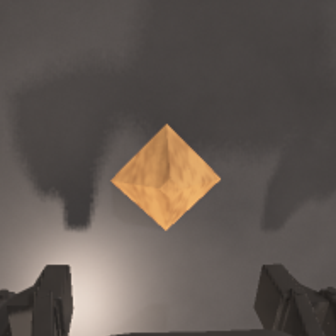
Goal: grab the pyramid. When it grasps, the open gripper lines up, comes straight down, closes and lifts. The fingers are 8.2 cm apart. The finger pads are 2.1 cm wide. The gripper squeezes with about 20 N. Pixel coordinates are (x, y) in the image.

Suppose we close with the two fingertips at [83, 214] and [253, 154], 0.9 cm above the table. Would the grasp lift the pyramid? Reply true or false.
false
